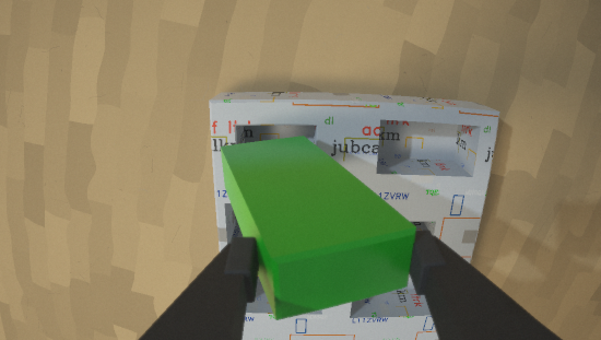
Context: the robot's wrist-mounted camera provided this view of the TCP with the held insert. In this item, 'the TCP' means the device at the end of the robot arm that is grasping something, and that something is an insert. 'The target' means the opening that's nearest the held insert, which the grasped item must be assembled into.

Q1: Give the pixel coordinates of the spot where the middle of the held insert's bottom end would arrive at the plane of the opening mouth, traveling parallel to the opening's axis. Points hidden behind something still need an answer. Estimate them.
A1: (265, 152)
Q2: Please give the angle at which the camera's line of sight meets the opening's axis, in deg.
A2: 15
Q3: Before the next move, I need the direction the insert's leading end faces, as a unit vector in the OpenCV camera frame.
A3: [-0.27, -0.41, 0.87]
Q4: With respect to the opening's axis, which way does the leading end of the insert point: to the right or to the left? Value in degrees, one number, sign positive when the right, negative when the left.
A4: -18
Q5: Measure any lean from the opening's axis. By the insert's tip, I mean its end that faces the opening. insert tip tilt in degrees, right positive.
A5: -18
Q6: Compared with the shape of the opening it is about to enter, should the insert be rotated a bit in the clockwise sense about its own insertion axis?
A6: Yes
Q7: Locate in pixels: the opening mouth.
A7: (276, 145)
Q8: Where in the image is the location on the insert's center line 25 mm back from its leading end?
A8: (278, 180)
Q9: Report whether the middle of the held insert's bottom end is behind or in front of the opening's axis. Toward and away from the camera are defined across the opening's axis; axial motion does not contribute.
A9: Behind
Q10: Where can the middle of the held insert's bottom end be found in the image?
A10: (263, 160)
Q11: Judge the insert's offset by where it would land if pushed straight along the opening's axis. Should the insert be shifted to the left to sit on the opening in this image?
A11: No
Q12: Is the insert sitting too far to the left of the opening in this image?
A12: Yes
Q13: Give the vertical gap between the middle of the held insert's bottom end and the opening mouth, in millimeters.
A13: 12.5
